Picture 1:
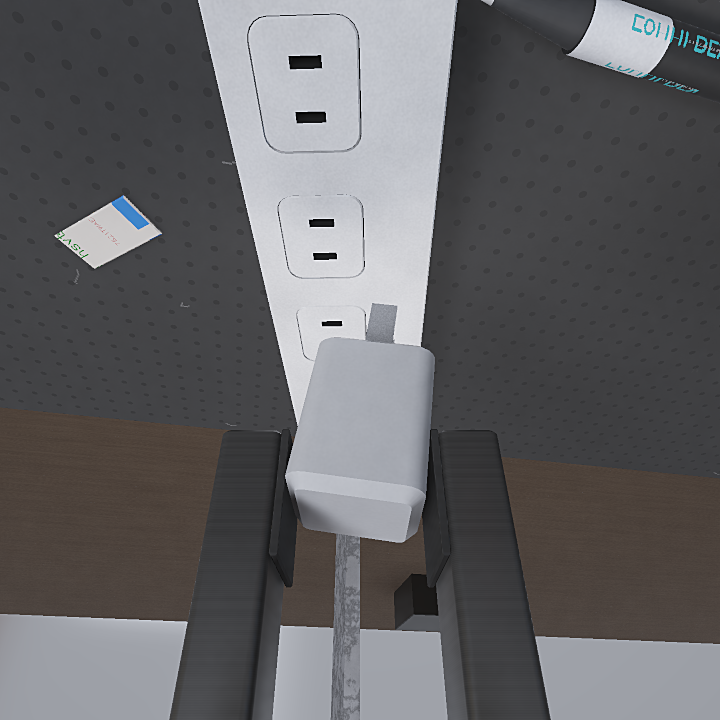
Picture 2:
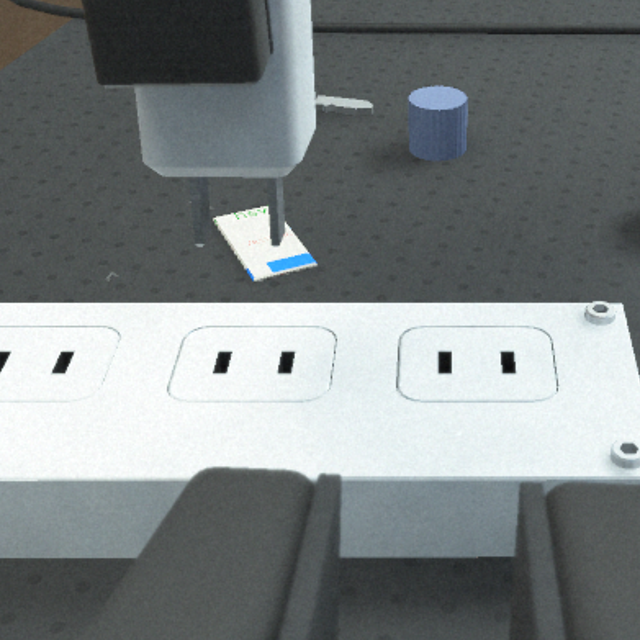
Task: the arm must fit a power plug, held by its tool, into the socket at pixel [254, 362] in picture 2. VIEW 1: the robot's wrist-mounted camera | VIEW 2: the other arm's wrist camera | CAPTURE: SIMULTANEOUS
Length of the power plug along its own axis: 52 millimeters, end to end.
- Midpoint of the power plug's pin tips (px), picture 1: (383, 322)
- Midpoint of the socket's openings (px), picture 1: (323, 240)
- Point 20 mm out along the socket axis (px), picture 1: (320, 283)
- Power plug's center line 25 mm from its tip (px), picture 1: (371, 403)
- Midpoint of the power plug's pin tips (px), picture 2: (241, 240)
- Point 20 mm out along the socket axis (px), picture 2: (245, 277)
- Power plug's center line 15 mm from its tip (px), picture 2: (234, 156)
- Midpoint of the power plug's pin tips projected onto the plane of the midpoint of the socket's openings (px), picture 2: (259, 419)
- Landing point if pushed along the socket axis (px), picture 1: (380, 230)
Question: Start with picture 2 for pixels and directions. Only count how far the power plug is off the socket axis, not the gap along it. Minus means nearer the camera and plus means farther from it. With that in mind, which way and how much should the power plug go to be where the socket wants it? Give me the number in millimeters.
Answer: +18.0 mm
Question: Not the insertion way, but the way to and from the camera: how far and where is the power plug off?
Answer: 18.0 mm too close to the camera
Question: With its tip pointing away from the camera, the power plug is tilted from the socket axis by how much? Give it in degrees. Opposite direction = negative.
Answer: -8
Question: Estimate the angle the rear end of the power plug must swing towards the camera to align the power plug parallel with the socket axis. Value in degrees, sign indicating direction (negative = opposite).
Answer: +8
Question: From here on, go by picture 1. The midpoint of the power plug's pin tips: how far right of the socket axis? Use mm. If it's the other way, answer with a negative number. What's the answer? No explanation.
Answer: +17.5
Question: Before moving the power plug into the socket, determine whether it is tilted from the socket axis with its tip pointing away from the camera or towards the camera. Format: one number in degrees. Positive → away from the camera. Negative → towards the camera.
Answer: -1
